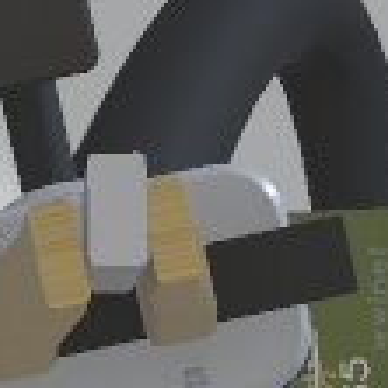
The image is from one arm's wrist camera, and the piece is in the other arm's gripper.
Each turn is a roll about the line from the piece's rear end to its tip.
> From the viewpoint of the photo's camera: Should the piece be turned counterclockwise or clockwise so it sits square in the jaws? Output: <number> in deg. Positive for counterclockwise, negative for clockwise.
11

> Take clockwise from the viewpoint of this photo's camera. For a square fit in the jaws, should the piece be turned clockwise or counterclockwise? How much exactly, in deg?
11° counterclockwise

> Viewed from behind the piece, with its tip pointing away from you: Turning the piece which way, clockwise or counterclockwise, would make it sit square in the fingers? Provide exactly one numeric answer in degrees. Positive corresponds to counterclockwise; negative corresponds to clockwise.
-11

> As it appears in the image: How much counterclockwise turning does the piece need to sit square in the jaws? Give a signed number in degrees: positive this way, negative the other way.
11
